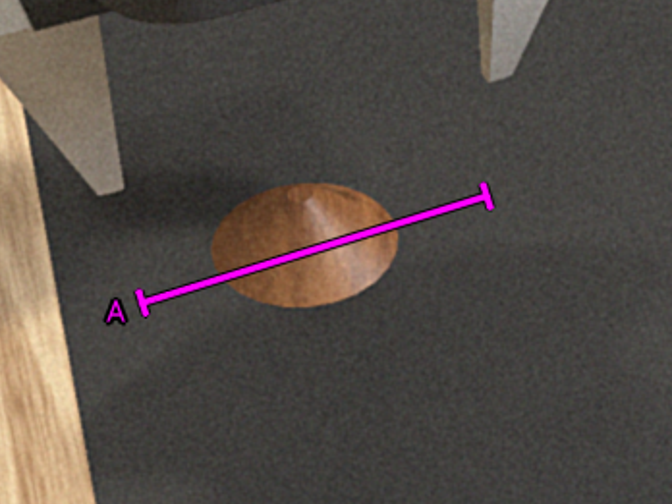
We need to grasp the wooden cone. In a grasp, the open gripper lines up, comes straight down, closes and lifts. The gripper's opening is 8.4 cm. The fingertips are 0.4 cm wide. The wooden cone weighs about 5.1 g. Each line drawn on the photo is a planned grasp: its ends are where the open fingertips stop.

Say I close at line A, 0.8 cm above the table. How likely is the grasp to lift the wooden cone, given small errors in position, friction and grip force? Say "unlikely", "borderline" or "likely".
unlikely
